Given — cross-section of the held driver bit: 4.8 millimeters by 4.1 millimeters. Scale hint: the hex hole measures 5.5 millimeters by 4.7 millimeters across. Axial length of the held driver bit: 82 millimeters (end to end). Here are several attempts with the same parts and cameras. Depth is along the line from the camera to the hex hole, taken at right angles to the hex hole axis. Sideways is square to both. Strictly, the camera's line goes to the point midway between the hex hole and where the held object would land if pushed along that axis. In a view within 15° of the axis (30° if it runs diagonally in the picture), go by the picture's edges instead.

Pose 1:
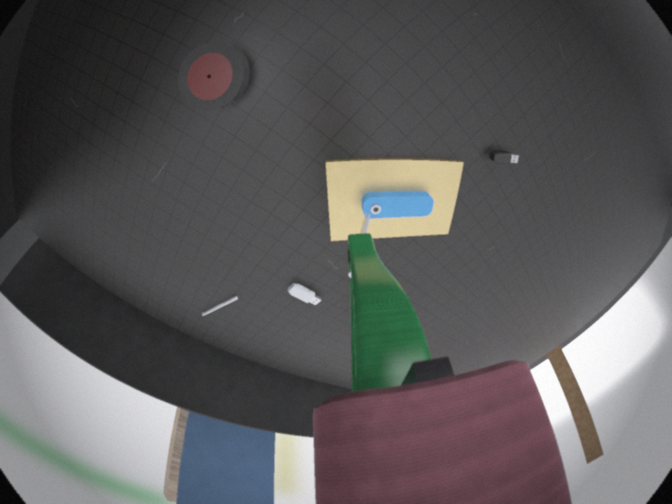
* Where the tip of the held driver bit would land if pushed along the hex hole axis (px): (366, 210)

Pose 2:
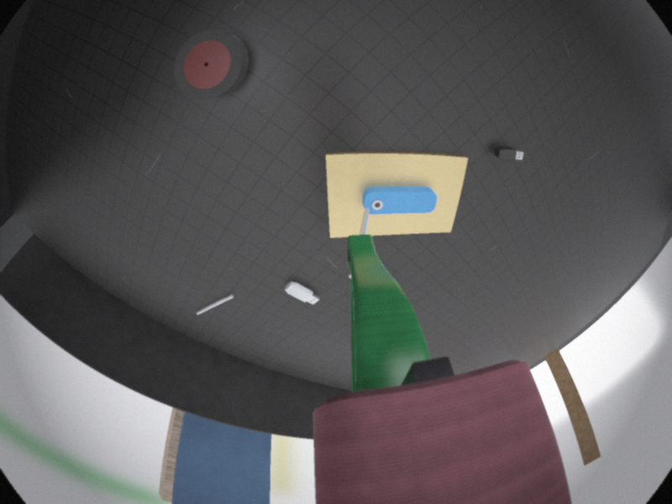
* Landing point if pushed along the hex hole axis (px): (366, 208)

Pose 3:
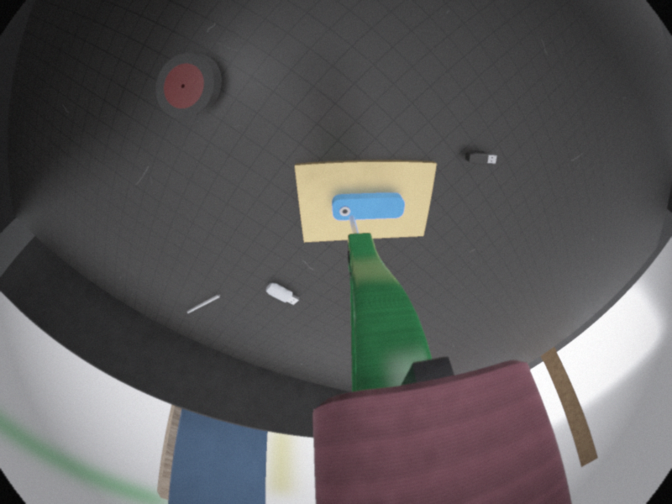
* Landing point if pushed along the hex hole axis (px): (350, 211)

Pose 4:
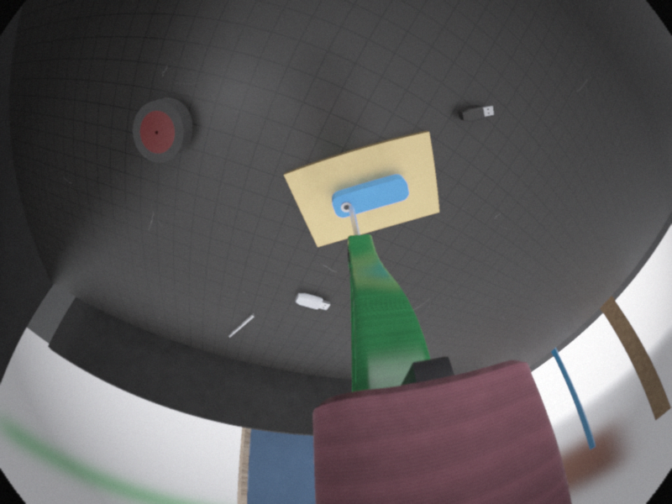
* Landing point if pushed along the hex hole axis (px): (350, 206)

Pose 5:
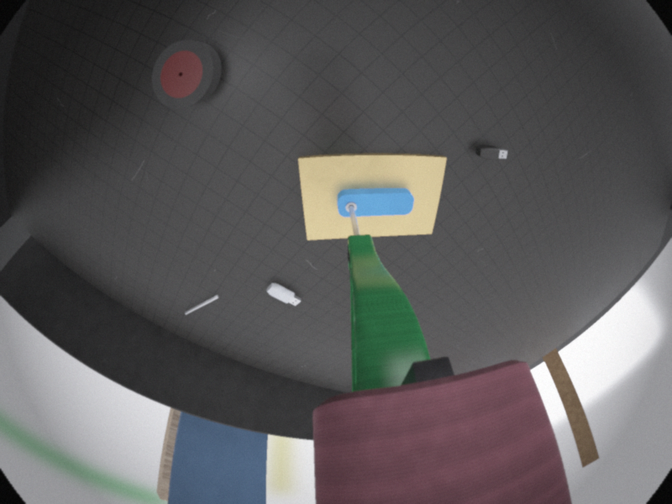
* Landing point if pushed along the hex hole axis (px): (351, 207)

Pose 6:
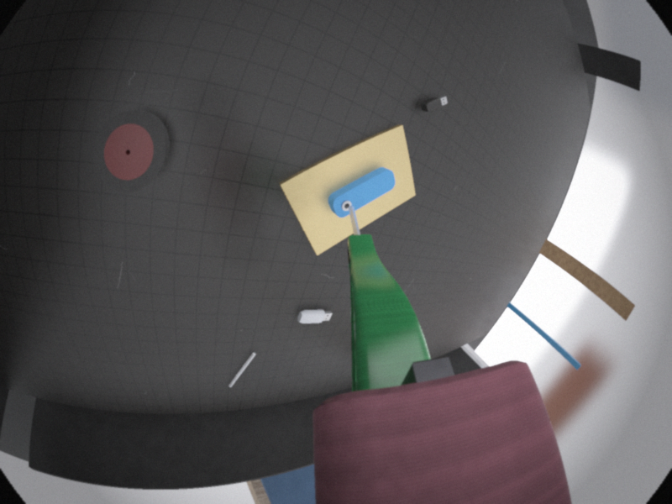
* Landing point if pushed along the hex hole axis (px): (346, 204)

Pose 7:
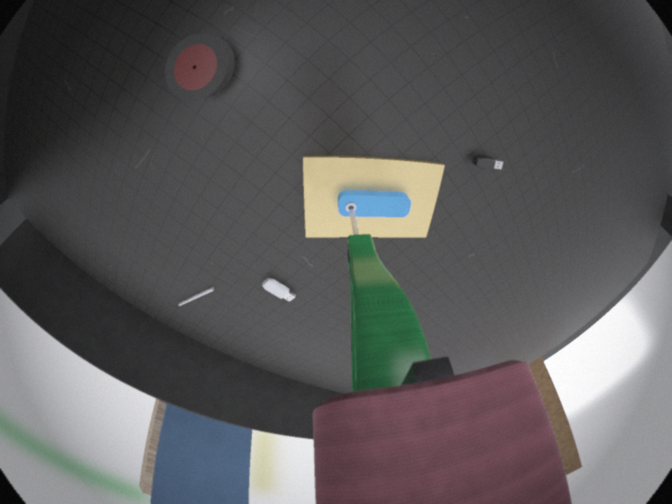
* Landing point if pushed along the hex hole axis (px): (350, 206)
